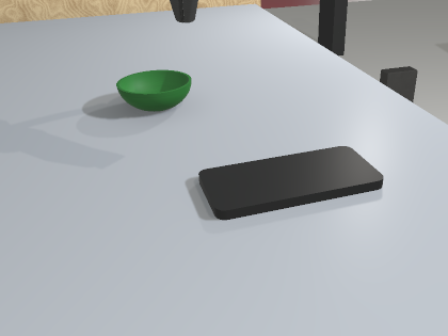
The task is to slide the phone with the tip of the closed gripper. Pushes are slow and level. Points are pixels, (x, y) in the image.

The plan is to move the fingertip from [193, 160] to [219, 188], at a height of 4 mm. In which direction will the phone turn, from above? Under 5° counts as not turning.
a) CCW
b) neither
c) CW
a
